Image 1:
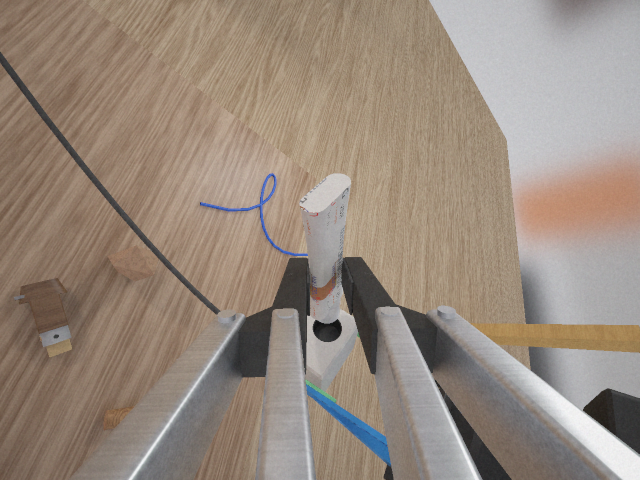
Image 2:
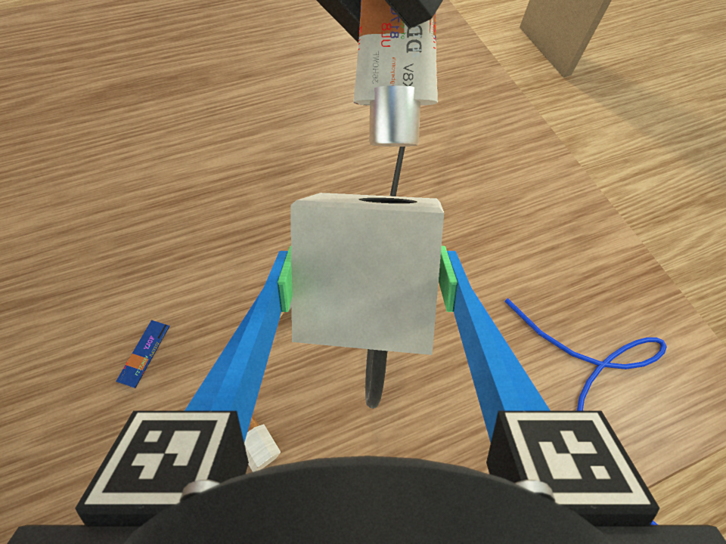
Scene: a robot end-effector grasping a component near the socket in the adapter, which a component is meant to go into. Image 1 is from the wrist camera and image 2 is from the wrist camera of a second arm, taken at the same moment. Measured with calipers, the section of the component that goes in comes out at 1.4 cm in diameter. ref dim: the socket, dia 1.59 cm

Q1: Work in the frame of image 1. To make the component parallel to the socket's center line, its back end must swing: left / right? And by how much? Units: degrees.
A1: 3° right
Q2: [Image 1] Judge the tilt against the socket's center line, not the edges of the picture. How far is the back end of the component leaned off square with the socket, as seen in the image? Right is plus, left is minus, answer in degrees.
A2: -3°
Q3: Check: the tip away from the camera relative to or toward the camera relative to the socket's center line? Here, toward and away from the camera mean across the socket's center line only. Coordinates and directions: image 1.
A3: Away
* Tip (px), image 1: (326, 312)
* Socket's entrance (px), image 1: (327, 327)
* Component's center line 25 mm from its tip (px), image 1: (326, 286)
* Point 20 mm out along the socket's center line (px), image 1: (329, 310)
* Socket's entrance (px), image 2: (387, 200)
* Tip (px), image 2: (393, 144)
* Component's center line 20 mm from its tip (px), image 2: (396, 68)
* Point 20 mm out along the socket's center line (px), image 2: (391, 127)
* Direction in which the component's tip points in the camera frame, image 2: [-0.02, 0.98, 0.21]
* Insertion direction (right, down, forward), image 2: [-0.04, 0.97, 0.26]
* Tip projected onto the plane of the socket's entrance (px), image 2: (390, 200)
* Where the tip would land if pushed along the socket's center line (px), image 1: (325, 325)
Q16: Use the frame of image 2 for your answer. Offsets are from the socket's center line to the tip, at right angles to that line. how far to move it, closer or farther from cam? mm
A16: closer, 1.7 mm
